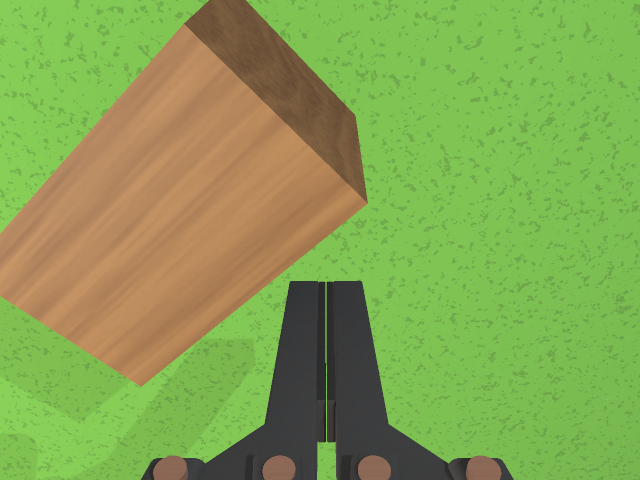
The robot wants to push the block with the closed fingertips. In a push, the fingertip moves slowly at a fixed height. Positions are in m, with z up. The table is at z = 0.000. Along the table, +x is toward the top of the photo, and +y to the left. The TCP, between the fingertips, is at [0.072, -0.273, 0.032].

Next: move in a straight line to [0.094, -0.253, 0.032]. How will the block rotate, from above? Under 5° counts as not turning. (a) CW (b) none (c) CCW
c

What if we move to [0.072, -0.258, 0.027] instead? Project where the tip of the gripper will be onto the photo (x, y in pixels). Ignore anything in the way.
[256, 285]

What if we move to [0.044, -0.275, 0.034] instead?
[332, 395]

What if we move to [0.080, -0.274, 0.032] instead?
[329, 269]
